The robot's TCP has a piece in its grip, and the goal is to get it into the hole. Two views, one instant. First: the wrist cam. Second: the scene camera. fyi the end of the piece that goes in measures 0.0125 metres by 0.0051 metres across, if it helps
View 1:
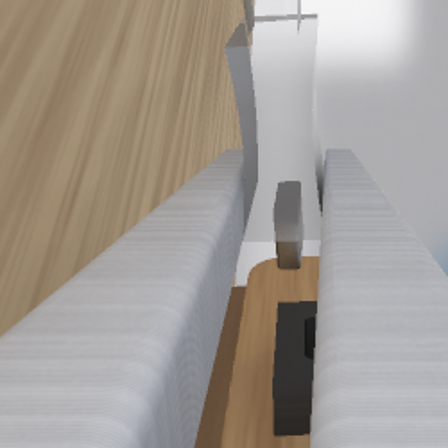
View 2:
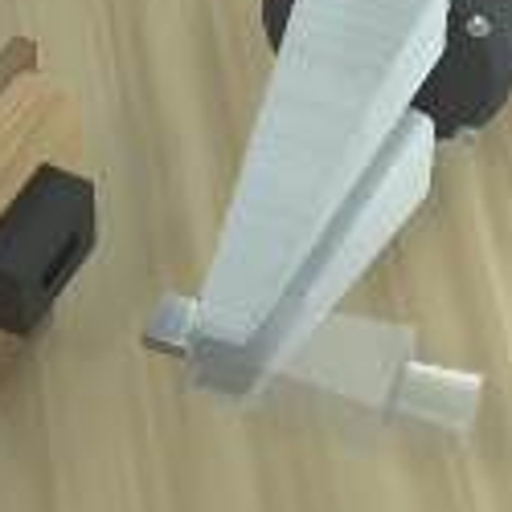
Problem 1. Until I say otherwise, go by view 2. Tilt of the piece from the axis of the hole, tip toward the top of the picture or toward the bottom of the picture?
Down

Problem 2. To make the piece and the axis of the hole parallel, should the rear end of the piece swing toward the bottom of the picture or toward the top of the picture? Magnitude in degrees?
Down, 6°

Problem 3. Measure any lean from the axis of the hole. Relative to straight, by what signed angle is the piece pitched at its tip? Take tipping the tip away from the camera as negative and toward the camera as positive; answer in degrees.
+6°

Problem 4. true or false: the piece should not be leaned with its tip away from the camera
false

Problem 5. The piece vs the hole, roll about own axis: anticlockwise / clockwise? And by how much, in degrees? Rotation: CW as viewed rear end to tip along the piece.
Clockwise, 4°

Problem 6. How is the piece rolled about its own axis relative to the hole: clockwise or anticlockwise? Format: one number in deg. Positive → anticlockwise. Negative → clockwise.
-4

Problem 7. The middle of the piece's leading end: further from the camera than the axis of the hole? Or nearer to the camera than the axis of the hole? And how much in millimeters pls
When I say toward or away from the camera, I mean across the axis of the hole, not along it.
Further, 5.0 mm
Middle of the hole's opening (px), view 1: (319, 336)
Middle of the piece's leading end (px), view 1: (291, 251)
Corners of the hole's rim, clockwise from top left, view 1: (304, 317), (332, 316), (336, 357), (304, 359)
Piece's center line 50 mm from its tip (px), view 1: (276, 36)
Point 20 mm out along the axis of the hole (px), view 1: (318, 253)
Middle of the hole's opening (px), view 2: (60, 260)
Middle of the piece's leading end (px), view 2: (151, 317)
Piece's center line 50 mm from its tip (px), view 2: (389, 390)
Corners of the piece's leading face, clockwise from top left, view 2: (163, 288), (161, 304), (140, 346), (141, 331)
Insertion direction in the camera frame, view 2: [-0.91, -0.35, 0.20]
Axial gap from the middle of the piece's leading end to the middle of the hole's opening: 20.6 mm
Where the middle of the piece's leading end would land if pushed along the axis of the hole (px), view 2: (61, 279)
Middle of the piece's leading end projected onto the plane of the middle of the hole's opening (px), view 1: (293, 337)
